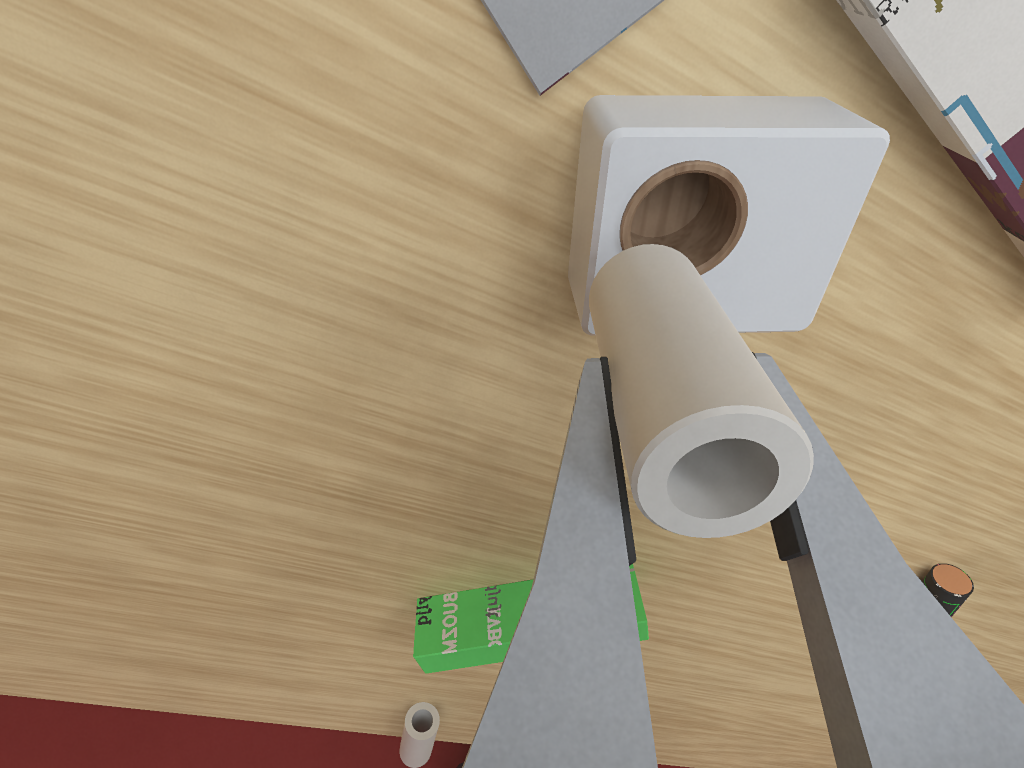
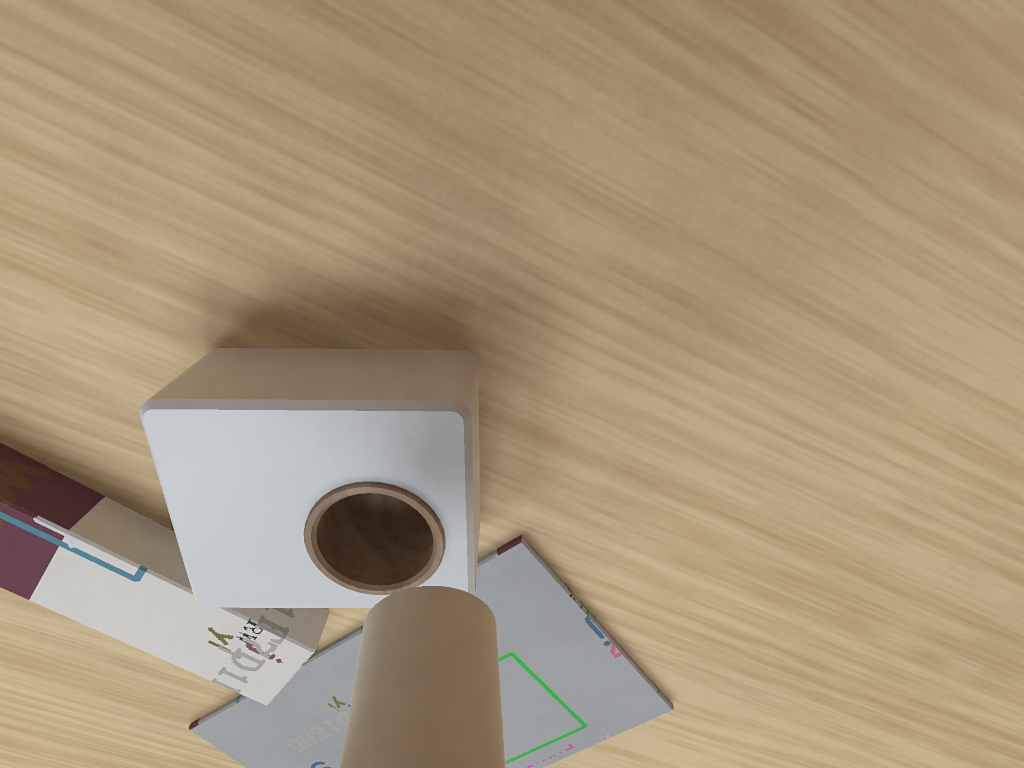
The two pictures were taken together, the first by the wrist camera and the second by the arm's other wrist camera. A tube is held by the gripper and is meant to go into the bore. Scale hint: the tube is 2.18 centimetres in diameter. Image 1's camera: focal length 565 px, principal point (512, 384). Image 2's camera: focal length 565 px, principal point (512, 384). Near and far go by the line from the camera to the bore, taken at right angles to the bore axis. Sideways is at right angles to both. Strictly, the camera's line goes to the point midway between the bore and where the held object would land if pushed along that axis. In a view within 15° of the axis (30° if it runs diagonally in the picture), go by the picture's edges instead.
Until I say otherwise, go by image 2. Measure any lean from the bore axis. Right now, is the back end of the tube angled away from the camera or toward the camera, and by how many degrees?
Away from the camera, 5.1 degrees
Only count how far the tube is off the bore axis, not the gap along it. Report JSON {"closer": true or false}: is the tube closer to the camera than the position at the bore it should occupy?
{"closer": true}
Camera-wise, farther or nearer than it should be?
Nearer
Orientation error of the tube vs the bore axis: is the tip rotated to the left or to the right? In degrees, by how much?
Left, 5.6°
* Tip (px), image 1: (644, 297)
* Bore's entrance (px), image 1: (684, 227)
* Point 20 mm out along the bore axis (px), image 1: (713, 270)
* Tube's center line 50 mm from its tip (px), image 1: (717, 470)
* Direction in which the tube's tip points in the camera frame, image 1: [0.01, -0.56, 0.83]
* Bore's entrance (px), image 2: (374, 543)
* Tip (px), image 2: (430, 630)
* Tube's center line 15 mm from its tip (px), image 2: (426, 723)
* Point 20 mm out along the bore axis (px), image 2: (350, 621)
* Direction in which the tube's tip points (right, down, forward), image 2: [-0.08, -0.52, 0.85]
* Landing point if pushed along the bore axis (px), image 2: (445, 531)
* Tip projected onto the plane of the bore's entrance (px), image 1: (618, 240)
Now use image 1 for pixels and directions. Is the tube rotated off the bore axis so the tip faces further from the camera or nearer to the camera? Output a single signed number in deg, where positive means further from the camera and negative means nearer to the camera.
7.6
